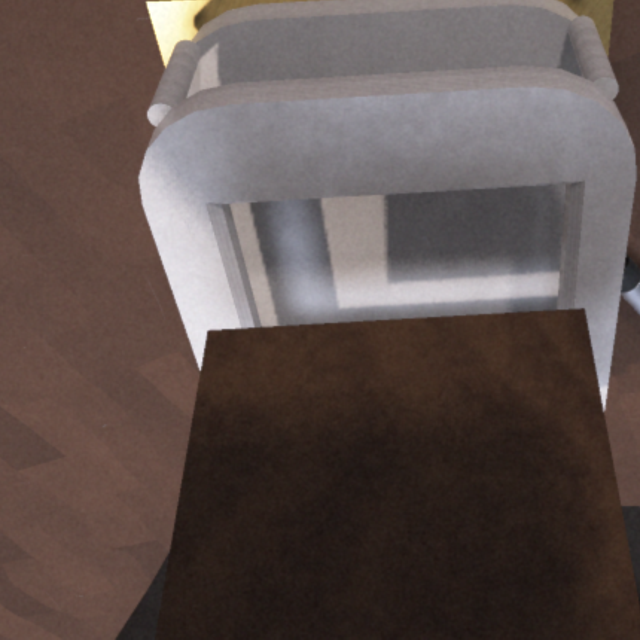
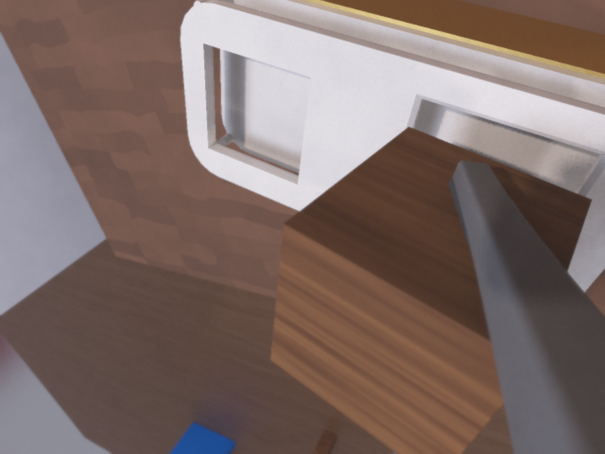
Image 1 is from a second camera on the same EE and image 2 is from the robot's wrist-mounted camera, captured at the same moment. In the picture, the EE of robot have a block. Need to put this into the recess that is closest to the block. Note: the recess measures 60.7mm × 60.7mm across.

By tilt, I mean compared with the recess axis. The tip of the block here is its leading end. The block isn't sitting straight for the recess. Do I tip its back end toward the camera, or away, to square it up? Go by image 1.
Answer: Toward
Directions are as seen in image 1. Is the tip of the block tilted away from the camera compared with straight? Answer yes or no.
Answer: no
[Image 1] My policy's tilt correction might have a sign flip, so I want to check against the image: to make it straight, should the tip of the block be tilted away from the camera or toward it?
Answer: The tip should be tilted away from the camera.
